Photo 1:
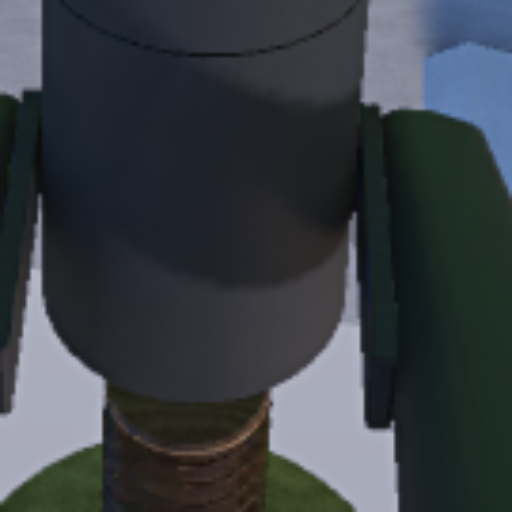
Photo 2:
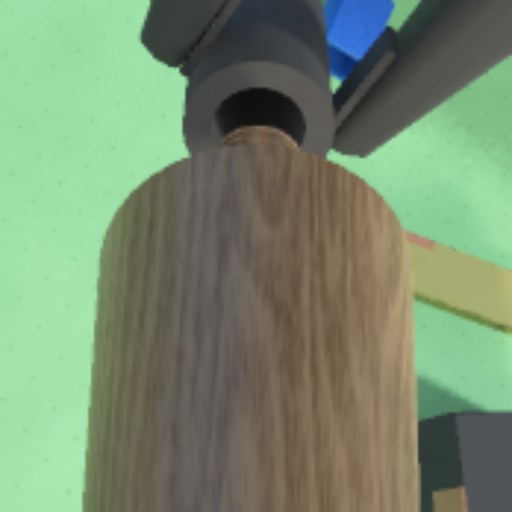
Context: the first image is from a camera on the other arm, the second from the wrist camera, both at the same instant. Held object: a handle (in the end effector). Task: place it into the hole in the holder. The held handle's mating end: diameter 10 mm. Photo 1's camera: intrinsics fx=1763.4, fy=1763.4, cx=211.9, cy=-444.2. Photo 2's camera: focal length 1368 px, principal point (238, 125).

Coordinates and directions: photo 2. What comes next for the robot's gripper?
It's lined up and straight, so push it straight in.
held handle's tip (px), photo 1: (188, 378)
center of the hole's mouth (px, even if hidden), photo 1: (193, 279)
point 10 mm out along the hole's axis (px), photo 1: (188, 413)
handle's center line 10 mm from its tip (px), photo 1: (182, 504)
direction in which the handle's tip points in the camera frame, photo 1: [0.04, -0.93, -0.37]
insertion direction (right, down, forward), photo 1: [0.03, -0.93, -0.36]
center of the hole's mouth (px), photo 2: (258, 128)
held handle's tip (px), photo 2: (257, 162)
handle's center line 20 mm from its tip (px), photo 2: (255, 273)
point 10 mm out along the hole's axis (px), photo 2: (258, 176)
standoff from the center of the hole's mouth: 7.3 mm
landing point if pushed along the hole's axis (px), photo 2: (257, 128)
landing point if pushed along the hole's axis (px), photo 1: (192, 280)
